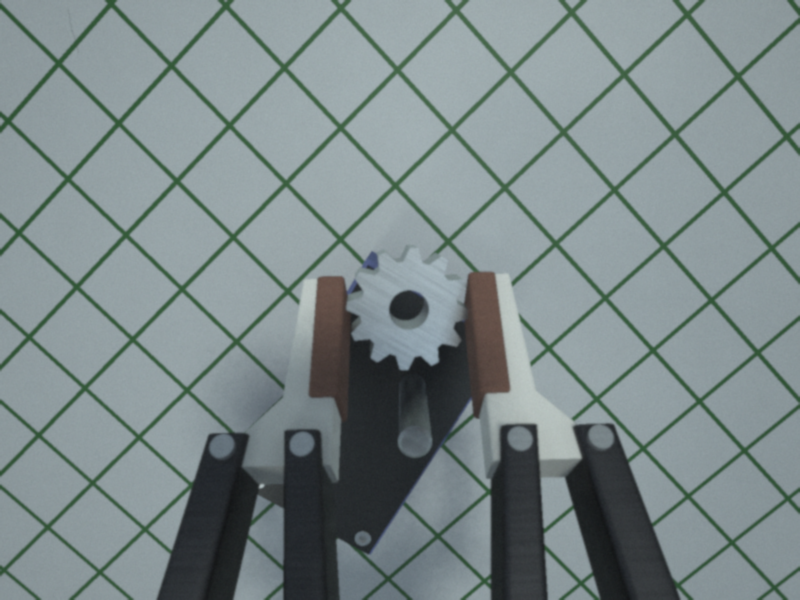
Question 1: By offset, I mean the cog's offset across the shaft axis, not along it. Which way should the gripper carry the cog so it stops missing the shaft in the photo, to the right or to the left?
It should carry it to the right.

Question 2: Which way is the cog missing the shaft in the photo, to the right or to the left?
It's missing it to the left.

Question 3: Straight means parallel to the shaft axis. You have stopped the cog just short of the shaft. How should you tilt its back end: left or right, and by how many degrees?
Left, 5°

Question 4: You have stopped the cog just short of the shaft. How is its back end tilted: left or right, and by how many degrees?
Right, 5°

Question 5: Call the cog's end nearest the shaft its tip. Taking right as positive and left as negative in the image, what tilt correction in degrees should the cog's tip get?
5°

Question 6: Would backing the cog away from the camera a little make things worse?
No

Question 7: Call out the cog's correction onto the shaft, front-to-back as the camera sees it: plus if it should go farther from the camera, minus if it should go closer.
+38 mm
